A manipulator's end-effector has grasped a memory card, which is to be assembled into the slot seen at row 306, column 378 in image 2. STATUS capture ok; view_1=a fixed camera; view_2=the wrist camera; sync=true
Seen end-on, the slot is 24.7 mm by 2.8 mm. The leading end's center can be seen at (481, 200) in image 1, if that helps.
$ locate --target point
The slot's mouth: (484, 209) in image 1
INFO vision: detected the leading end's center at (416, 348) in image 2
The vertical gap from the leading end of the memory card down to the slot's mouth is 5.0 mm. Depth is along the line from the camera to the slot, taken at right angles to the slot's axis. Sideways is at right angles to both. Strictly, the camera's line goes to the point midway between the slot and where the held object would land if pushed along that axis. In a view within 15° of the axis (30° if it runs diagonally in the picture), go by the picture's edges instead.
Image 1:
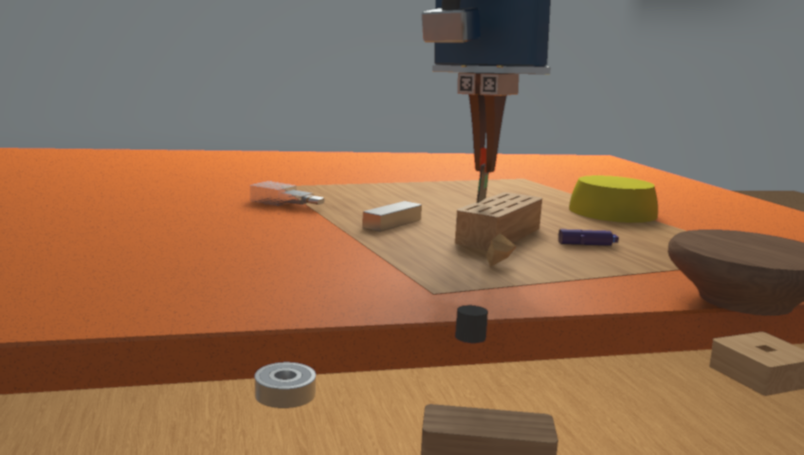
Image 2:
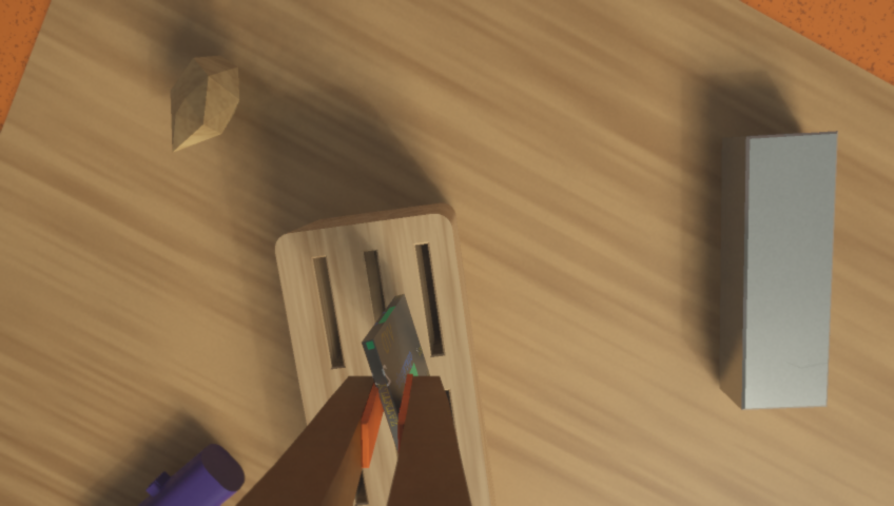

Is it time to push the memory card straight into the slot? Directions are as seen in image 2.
No. Tilt the memory card's tail end 2 deg right, pivoting on its leading end. Roll it 9 deg clockwise, as seen from its tail end. Shift the memory card 11 mm left and 3 mm to the near side. Then push it straight in.

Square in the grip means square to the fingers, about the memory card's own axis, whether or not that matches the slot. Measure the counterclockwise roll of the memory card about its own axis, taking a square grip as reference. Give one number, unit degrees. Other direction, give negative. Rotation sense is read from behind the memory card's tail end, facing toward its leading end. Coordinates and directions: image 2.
17
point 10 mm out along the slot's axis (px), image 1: (485, 197)
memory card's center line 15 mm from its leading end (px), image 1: (483, 183)
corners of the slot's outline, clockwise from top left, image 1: (476, 211), (489, 206), (492, 207), (480, 212)
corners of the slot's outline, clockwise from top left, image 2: (363, 251), (376, 250), (393, 360), (380, 361)
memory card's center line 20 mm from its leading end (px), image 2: (401, 382)
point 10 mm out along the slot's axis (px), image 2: (371, 318)
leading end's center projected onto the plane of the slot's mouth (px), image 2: (418, 341)
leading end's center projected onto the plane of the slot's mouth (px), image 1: (480, 206)

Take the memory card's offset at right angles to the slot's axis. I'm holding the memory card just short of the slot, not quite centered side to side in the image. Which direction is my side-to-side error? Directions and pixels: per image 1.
Leftward.

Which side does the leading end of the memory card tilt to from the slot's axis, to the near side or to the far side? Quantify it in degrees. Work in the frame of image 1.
1 deg to the far side

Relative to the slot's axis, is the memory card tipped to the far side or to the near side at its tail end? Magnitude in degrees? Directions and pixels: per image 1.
1 deg to the near side
